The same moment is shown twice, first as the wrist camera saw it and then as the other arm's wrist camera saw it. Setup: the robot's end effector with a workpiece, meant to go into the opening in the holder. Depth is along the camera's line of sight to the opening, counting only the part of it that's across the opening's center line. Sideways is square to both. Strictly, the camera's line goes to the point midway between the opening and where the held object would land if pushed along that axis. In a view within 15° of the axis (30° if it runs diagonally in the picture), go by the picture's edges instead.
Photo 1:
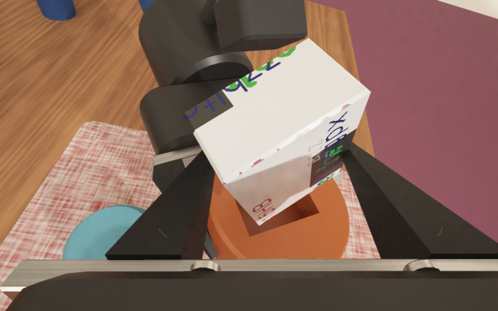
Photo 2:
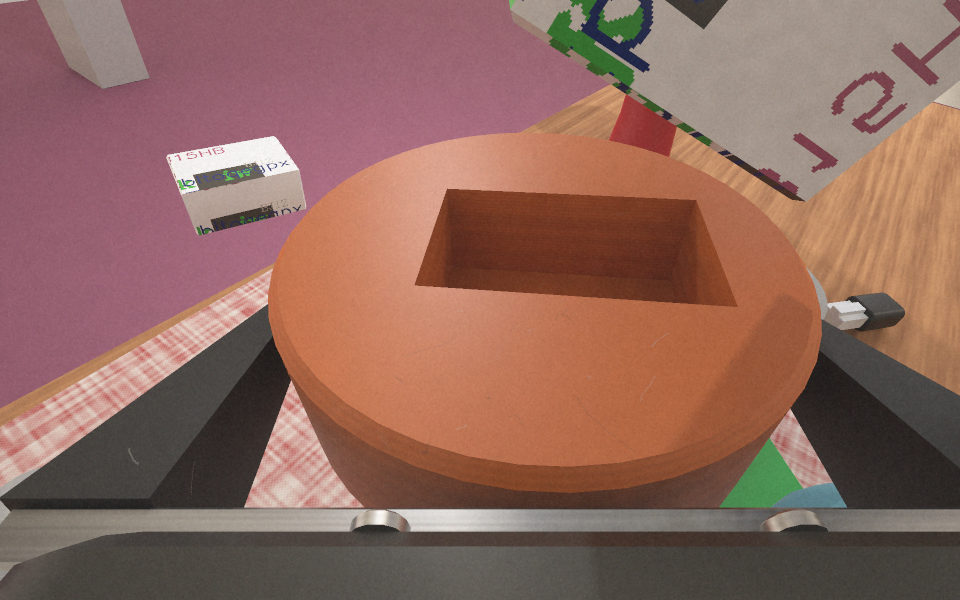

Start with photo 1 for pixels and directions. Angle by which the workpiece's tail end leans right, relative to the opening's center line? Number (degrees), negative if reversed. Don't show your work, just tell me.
-14
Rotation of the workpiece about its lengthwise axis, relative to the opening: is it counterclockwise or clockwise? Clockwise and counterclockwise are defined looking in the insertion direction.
Counterclockwise
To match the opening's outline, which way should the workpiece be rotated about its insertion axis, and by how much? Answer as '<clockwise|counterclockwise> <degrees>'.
clockwise 8
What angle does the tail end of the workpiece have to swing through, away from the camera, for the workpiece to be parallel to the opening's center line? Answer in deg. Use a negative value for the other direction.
28
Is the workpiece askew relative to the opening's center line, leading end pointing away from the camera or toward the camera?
Away
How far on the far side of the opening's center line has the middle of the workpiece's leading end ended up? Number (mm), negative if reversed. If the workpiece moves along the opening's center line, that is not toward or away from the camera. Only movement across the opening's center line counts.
-5
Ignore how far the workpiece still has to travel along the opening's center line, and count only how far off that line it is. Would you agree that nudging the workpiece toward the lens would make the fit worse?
Yes
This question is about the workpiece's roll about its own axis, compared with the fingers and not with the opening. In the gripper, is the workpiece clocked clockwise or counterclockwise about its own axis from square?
Counterclockwise
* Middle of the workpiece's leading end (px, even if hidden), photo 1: (284, 177)
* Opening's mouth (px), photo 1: (275, 200)
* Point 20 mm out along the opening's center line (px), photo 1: (292, 181)
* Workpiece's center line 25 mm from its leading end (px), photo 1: (279, 153)
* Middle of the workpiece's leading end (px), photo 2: (646, 78)
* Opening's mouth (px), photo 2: (569, 238)
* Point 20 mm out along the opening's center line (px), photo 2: (586, 108)
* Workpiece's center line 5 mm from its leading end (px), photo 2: (677, 38)
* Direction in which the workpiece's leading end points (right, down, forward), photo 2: [-0.49, 0.60, 0.63]
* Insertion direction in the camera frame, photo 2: [0.02, 0.74, 0.68]
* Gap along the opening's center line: 24 mm
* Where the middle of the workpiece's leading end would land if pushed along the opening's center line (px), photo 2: (612, 244)
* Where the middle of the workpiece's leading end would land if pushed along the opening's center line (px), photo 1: (264, 201)
